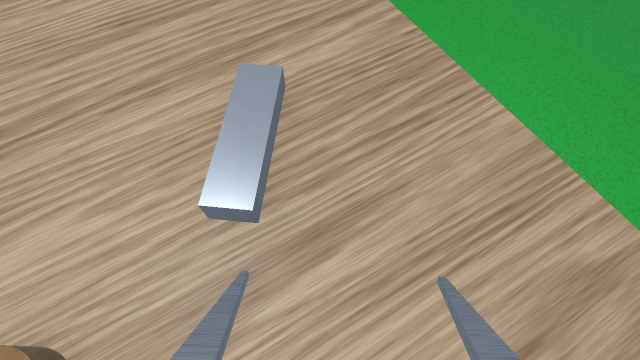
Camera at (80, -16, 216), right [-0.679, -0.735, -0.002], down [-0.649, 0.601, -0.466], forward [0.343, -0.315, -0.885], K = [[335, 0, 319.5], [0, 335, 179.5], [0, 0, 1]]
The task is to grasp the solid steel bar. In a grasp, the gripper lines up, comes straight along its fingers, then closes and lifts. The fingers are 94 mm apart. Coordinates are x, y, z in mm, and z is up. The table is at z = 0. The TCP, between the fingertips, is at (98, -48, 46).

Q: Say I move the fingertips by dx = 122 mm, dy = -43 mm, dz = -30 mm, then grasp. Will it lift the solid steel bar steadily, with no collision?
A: Yes

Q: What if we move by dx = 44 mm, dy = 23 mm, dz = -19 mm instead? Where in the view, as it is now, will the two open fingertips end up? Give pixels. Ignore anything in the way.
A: (175, 251) and (339, 256)

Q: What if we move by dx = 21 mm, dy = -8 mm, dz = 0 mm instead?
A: (236, 233) and (415, 238)
